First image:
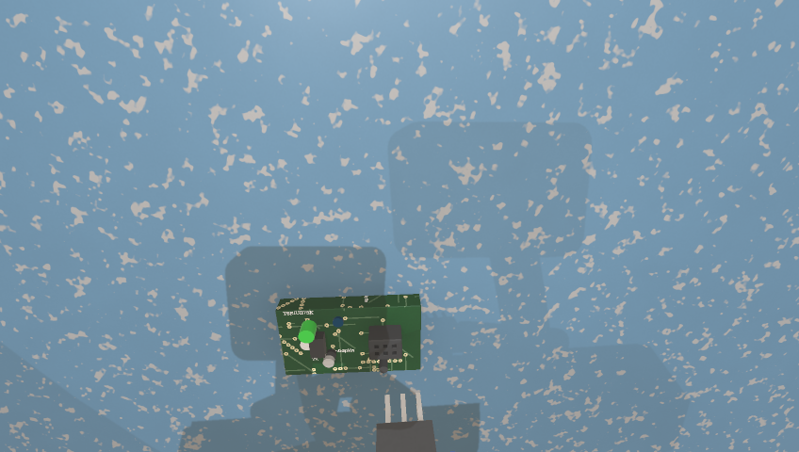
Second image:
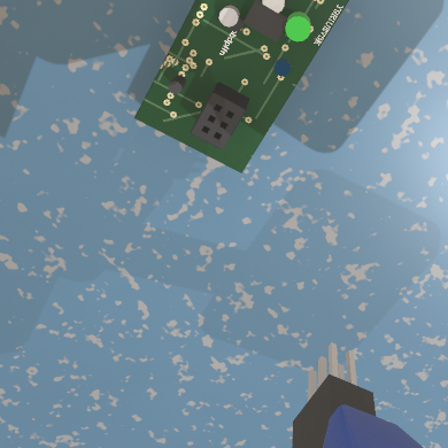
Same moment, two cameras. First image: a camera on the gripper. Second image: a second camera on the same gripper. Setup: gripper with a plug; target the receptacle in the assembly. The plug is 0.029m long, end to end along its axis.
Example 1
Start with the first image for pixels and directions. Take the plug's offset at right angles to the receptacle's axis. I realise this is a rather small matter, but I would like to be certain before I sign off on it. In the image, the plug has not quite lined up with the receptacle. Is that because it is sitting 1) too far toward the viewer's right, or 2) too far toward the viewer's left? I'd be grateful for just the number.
1

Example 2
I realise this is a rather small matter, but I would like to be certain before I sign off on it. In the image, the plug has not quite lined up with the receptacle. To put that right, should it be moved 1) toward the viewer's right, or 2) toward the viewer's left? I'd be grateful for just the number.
2

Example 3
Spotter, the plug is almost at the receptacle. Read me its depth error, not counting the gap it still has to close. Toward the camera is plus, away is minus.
+35.0 mm

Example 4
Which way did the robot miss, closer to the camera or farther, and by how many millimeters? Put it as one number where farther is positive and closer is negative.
-35.0 mm

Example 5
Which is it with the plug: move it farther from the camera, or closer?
Move it farther from the camera, 35.0 mm.
